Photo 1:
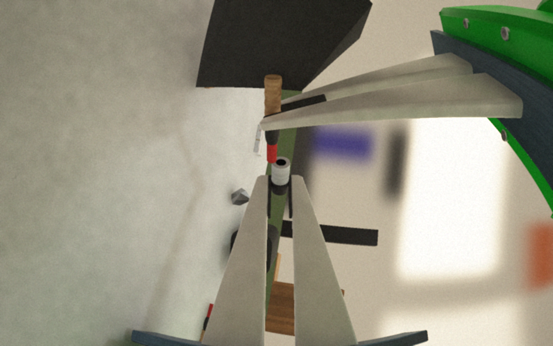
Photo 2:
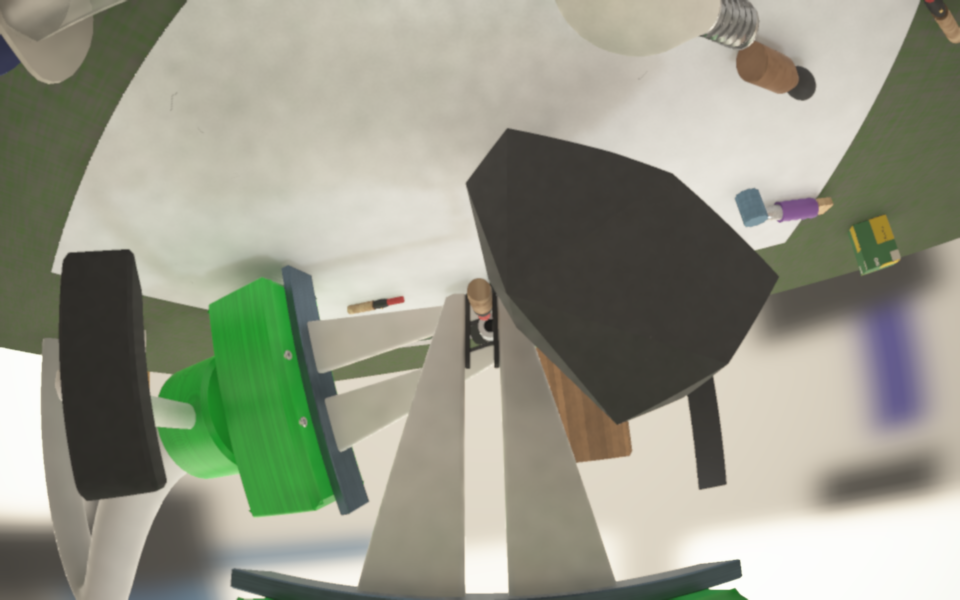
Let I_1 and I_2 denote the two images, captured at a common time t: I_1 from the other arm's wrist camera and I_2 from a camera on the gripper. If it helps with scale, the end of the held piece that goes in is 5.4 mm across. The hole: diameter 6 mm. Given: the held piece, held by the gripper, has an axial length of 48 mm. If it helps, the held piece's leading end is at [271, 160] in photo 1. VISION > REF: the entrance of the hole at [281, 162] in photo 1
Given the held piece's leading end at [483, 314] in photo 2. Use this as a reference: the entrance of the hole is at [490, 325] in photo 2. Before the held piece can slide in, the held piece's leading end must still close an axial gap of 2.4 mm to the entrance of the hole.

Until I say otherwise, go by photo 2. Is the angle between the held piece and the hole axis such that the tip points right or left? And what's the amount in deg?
0 degrees

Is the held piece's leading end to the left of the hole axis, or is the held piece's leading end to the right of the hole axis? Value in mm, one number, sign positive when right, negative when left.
-2.7

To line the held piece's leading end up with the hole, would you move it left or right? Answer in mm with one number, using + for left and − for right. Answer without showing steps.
-2.7

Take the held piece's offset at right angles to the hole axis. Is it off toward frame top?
Yes

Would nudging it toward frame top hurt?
Yes

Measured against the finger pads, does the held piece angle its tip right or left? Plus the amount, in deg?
right, 2 degrees
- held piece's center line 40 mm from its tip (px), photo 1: [272, 92]
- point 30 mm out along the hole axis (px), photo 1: [283, 115]
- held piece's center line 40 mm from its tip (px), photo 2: [479, 294]
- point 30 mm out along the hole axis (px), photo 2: [488, 315]
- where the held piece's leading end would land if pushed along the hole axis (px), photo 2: [484, 315]
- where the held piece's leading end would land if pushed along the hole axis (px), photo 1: [271, 163]

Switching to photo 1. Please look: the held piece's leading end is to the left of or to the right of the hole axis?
left

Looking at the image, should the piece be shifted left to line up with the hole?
No
